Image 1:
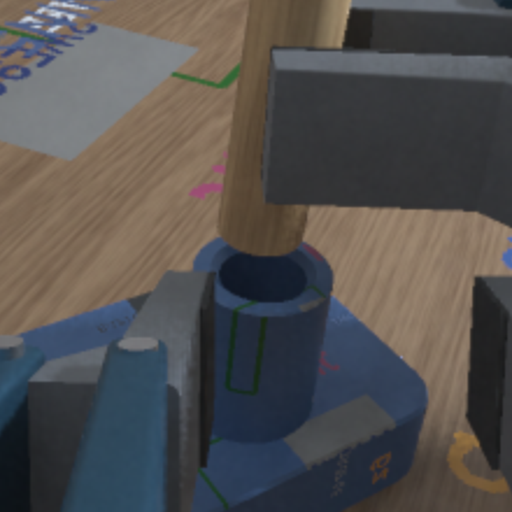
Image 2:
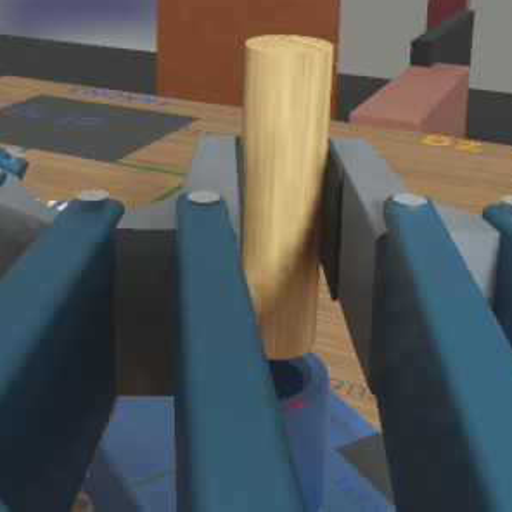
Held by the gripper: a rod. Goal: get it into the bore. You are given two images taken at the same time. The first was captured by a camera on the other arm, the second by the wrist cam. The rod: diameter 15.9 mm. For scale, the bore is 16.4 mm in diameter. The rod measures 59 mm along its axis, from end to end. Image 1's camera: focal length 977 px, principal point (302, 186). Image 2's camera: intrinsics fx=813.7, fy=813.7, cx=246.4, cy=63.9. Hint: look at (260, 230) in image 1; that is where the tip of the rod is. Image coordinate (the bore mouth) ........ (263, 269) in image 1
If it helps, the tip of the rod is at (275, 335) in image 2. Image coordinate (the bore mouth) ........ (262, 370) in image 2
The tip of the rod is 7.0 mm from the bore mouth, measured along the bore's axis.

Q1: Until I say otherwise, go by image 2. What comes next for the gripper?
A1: Swing the rod's tail end 3 deg away from the camera, pivoting on its tip. Move the rod 2.3 mm left and 1.3 mm towards the camera. Then guide it straight in.
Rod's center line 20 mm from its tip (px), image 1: (276, 134)
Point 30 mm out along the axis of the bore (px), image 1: (281, 125)
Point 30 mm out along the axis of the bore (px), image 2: (267, 228)
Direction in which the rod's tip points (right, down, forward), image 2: [-0.03, 0.97, 0.24]
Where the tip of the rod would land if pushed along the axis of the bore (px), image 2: (274, 367)
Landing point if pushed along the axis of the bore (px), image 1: (256, 261)
